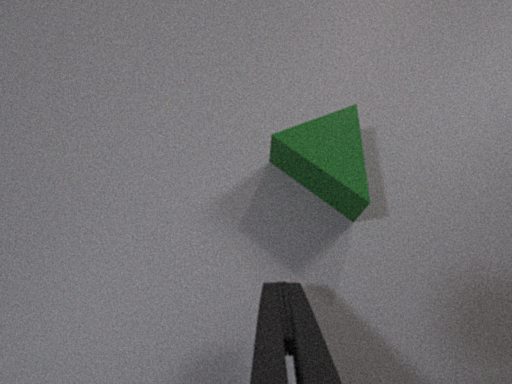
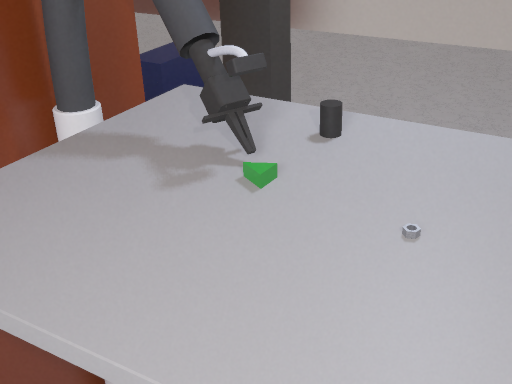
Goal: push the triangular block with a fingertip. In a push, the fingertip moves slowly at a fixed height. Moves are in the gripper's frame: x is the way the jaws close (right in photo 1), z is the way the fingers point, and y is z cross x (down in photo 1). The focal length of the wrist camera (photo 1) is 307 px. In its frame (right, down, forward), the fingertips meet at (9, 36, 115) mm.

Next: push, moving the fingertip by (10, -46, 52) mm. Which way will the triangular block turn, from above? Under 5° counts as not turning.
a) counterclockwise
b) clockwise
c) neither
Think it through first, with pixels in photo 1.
The push goes from (281, 289) to (296, 136).
In photo 1, it goes mostly up.
The center of mass is at (326, 158). Projected to the push's height, it's at (328, 151).
The push's line passes left of the center of mass.
Pushing up, left of the center of mass, turns it clockwise.
Answer: b

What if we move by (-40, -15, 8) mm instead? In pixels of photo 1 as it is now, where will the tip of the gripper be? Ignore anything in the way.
(175, 242)
